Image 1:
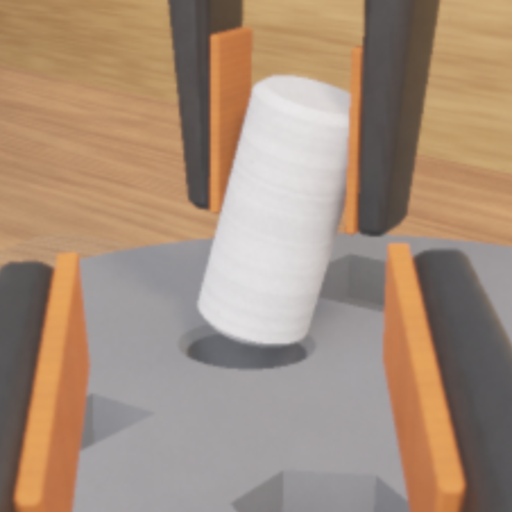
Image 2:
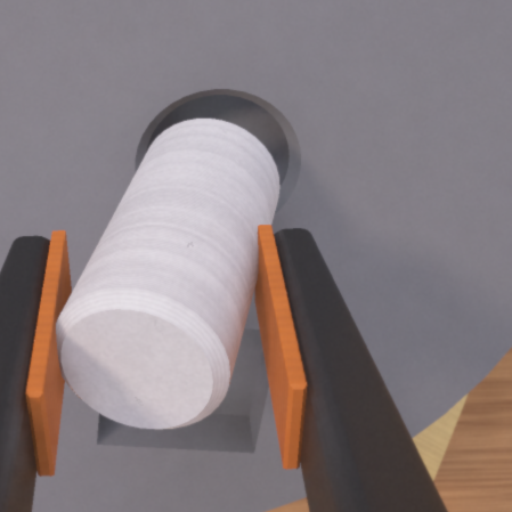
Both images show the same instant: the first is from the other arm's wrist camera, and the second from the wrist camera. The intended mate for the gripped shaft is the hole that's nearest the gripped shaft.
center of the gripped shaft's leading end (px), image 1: (250, 323)
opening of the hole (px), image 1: (246, 344)
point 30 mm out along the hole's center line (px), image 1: (249, 216)
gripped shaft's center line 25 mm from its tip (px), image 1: (278, 223)
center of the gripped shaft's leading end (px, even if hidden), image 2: (212, 177)
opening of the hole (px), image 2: (218, 166)
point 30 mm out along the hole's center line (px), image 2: (230, 254)
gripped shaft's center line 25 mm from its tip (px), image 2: (182, 251)
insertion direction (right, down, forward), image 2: [-0.02, -0.58, 0.81]
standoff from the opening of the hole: 5.6 mm
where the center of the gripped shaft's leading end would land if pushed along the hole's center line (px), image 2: (210, 162)
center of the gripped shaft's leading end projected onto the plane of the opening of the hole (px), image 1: (250, 346)
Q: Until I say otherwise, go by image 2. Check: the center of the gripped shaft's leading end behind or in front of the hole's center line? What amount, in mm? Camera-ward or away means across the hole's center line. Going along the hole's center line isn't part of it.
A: 1.1 mm in front
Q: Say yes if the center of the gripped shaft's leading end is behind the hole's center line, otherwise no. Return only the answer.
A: no
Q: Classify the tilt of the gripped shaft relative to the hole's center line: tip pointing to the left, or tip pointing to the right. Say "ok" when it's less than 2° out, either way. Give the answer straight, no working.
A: right
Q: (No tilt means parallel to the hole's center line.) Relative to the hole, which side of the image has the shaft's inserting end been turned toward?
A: Right
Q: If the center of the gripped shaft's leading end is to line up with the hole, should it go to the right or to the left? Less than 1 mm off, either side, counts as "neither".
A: right
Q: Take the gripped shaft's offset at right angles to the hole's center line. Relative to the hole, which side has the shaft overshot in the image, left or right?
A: Left
